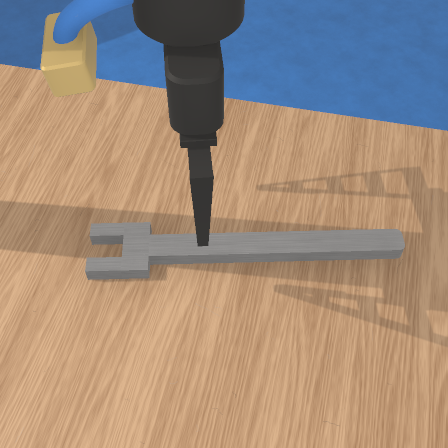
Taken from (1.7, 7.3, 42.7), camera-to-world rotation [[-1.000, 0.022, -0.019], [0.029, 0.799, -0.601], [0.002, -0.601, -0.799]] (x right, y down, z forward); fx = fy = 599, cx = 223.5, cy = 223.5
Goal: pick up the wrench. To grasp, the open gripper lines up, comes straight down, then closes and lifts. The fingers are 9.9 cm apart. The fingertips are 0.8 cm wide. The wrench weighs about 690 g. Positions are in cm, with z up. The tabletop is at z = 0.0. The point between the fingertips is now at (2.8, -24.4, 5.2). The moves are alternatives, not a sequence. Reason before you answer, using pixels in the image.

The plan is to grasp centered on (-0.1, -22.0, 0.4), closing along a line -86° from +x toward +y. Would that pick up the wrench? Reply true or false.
Open fingertips: (228, 202) and (240, 297)
Their height above the table: 0.4 cm
Way in: clear.
The fingers overlap it by 0.9 cm from their tips.
Width at the pads: 2.2 cm
Once gripped, the pads press on it head-on.
Weight: about 690 g
Center of mass: (231, 247), 0.2 cm horizontally from the middle of where it's gripped
The pads can hold that.
Answer: true

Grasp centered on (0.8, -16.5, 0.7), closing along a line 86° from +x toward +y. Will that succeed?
Open fingertips: (222, 359) and (227, 250)
Their height above the table: 0.7 cm
Way in: a finger hits the wrench at (223, 244).
Answer: No.

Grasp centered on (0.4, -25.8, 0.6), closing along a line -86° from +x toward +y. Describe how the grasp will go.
Open fingertips: (221, 169) and (232, 256)
Their height above the table: 0.6 cm
Way in: a finger hits the wrench at (237, 253).
Answer: A finger hits the wrench on the way in.
